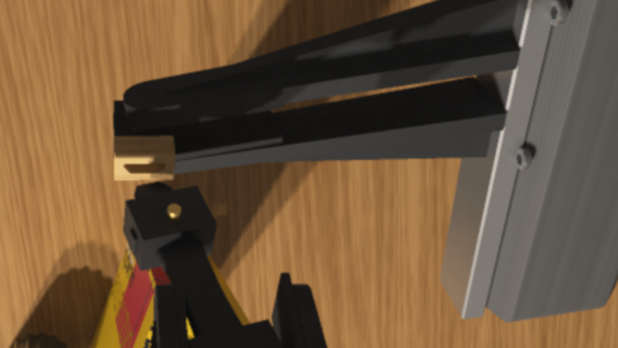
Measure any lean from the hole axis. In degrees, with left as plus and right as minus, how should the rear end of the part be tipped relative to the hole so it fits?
+16°
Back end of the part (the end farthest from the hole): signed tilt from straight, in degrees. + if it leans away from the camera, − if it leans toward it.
13°
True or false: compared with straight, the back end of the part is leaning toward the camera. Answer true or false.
false
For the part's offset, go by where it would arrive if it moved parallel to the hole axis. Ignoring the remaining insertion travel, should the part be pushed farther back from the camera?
No.
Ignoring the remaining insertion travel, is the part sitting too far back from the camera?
Yes.
